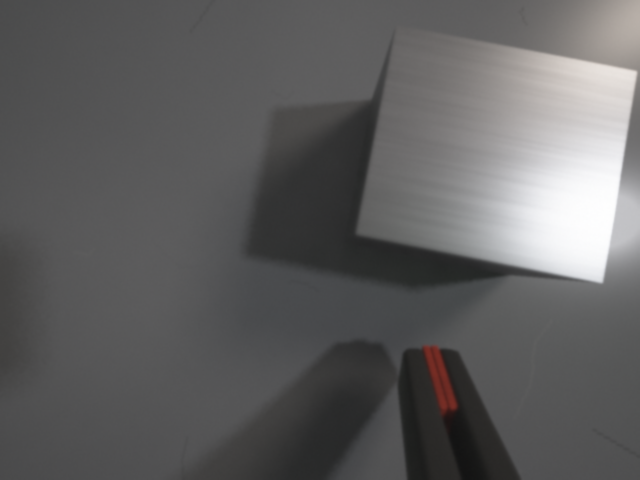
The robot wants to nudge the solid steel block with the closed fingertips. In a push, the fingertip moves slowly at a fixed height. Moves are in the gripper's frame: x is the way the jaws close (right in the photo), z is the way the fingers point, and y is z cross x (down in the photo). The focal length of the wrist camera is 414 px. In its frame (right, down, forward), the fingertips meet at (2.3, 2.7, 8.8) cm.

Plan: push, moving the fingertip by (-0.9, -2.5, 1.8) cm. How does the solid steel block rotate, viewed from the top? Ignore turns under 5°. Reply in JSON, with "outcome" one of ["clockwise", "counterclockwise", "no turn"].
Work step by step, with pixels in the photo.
The push goes from (425, 364) to (384, 219).
In the photo, it goes mostly up.
The center of mass is at (463, 172). Projected to the push's height, it's at (458, 175).
The push's line passes left of the center of mass.
Pushing up, left of the center of mass, turns it clockwise.
Answer: {"outcome": "clockwise"}
